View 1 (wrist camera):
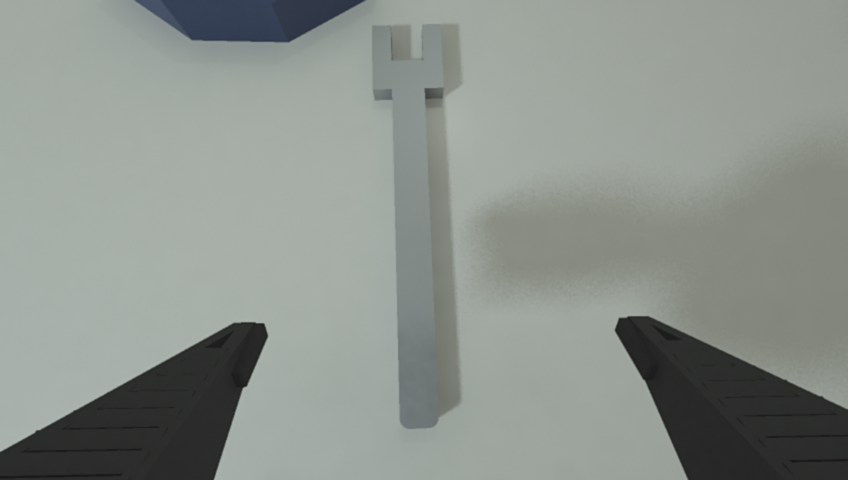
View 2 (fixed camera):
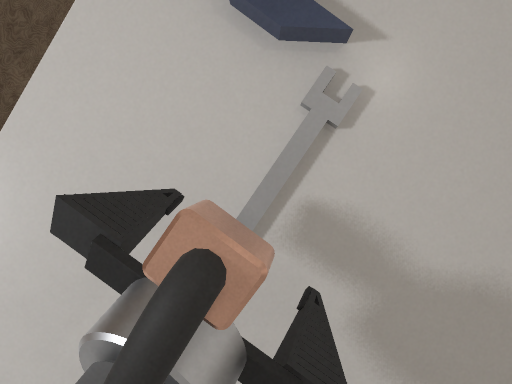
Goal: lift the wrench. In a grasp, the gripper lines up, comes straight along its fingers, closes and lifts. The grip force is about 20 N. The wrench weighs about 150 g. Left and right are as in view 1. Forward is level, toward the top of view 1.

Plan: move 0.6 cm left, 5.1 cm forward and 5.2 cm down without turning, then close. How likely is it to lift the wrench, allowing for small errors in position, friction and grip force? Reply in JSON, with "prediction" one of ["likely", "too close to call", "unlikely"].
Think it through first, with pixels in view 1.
Open fingertips: [313, 194] and [523, 192]
Their height above the table: 0.7 cm
Way in: clear.
The fingers overlap it by 0.3 cm from their tips.
Width at the pads: 1.2 cm
Once gripped, the pads press on it head-on.
Weight: about 150 g
Center of mass: [411, 188]
The pads can hold that.
Answer: {"prediction": "likely"}
